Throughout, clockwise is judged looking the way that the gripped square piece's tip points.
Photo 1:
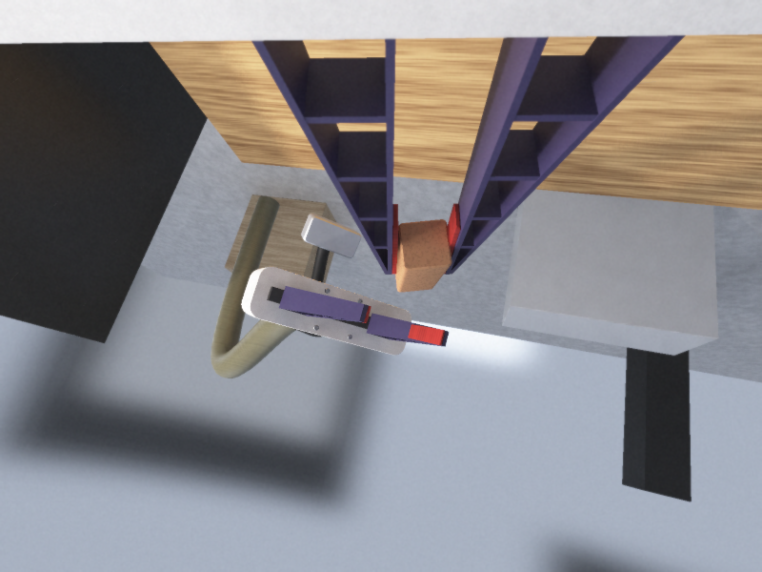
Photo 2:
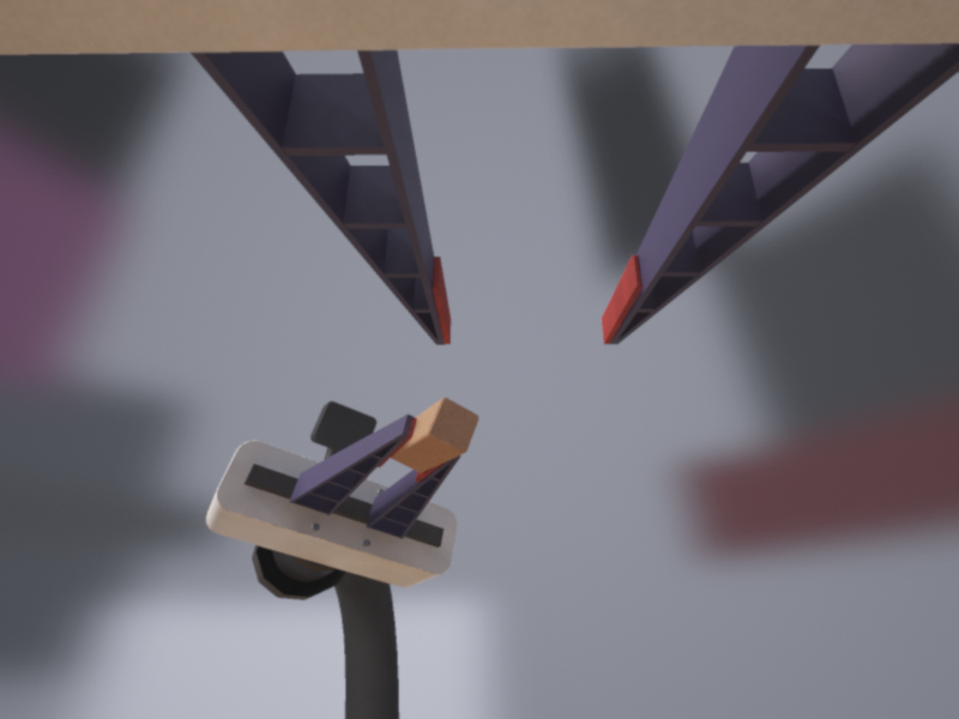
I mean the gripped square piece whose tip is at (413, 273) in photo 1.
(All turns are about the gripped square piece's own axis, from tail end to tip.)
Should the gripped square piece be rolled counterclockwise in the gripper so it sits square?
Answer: No
